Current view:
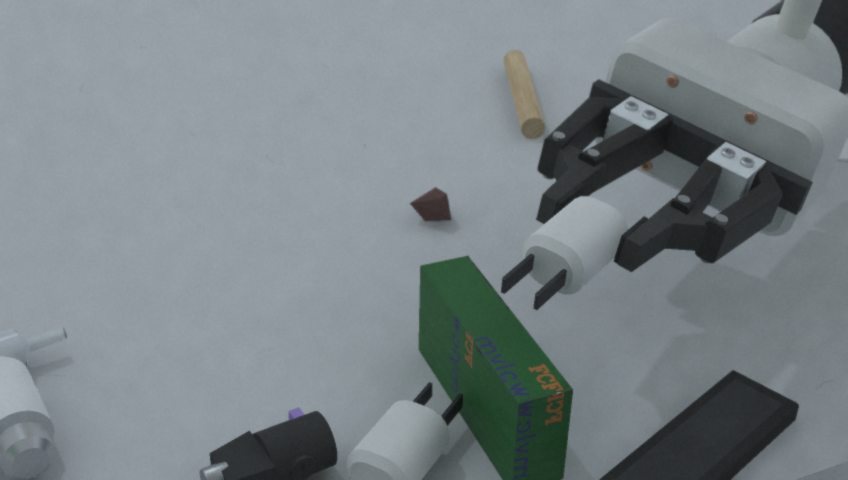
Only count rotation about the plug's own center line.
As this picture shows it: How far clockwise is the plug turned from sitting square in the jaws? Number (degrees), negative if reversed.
-5
